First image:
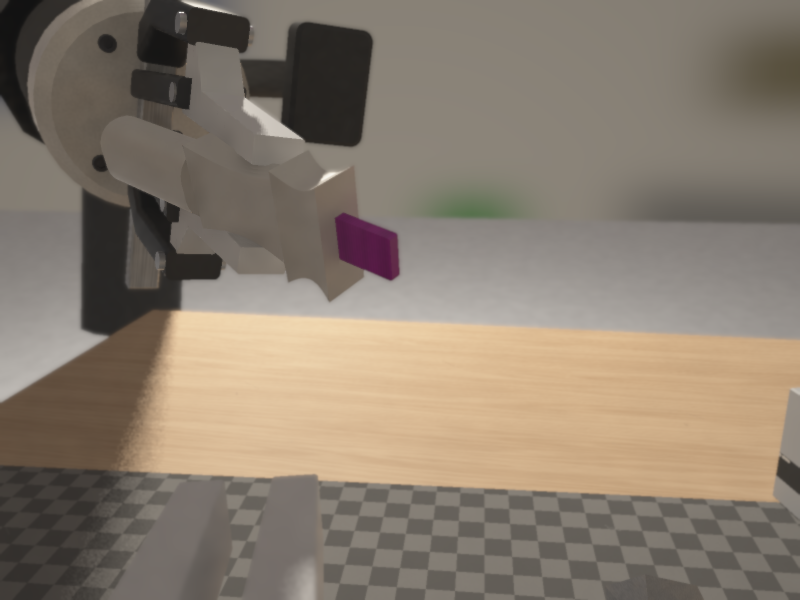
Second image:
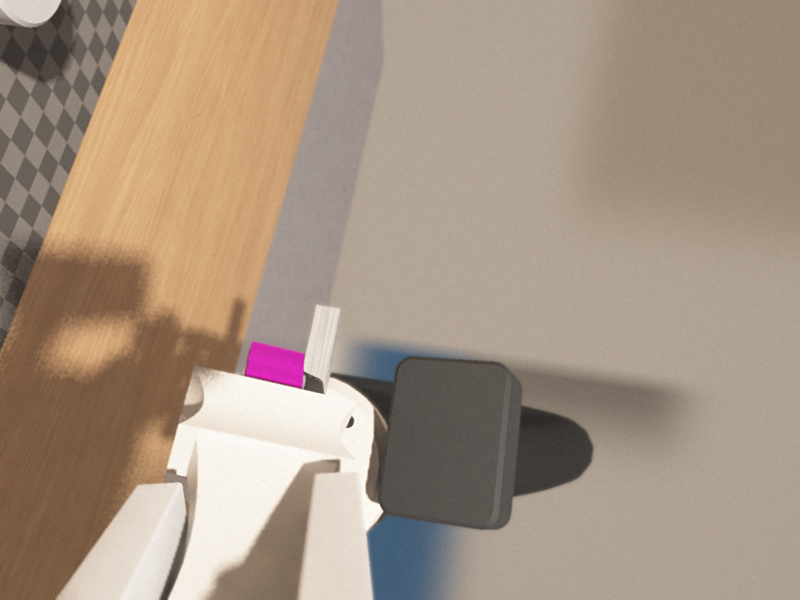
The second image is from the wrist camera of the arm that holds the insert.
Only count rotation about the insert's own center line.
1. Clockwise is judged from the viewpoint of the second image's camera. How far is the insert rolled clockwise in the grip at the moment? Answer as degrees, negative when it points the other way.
22
